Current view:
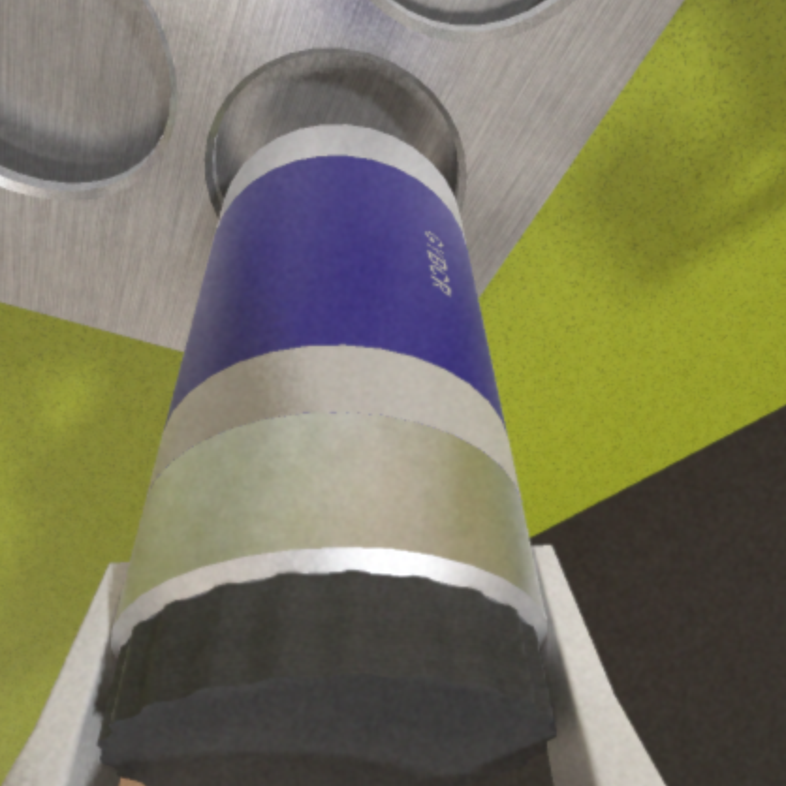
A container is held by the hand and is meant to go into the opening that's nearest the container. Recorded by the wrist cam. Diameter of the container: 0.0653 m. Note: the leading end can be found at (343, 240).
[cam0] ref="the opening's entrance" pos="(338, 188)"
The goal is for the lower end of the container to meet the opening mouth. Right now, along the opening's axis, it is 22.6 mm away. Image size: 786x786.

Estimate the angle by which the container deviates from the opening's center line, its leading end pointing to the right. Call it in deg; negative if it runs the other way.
0
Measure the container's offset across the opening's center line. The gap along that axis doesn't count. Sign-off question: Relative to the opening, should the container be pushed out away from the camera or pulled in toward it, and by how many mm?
In toward the camera, 2.8 mm
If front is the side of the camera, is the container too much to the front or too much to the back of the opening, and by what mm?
Too much to the back, 2.8 mm.
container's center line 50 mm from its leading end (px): (341, 364)
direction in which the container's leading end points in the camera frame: [-0.06, -0.74, 0.67]
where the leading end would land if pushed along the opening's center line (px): (343, 197)
